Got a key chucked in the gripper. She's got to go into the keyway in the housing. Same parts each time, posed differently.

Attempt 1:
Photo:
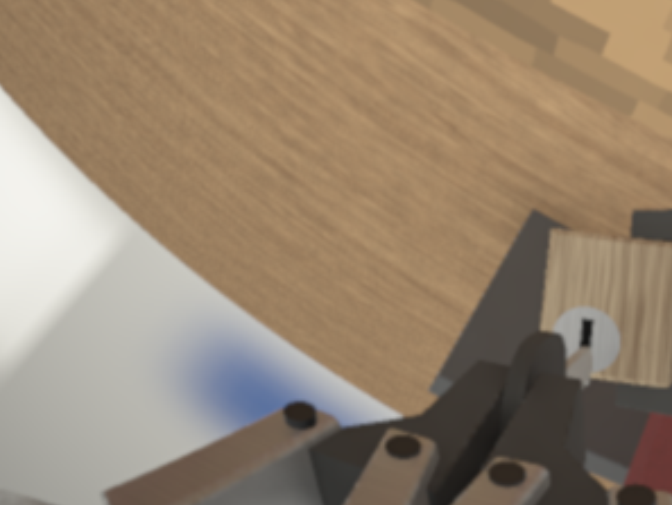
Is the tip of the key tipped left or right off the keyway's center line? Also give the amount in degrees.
2° left
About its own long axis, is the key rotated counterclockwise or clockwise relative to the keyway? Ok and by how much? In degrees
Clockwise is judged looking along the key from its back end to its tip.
0°
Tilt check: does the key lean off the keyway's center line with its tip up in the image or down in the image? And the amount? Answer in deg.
5° up

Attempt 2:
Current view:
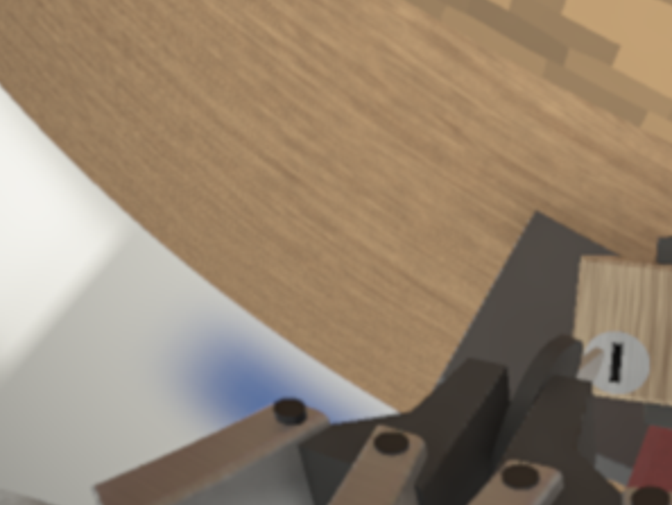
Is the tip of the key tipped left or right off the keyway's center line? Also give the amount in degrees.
0°
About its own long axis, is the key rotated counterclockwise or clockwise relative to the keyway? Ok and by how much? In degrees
14° clockwise
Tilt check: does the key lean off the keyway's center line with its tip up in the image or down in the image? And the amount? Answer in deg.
5° up

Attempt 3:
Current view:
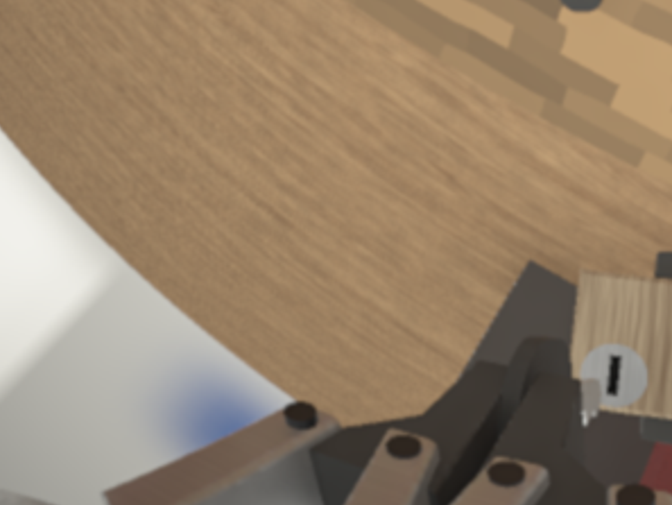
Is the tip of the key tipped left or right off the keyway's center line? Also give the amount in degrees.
1° right
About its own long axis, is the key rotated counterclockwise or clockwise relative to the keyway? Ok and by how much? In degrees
1° counterclockwise
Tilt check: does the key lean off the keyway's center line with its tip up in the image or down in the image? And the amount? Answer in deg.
1° down
